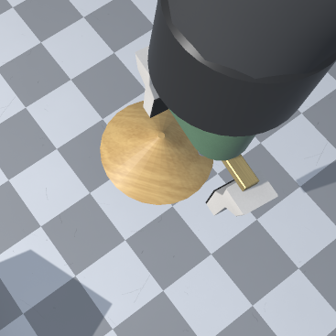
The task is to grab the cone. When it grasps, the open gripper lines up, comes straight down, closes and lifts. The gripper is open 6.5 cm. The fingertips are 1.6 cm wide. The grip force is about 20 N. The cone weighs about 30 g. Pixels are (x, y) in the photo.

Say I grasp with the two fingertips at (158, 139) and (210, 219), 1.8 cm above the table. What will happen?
A finger hits the cone on the way in.
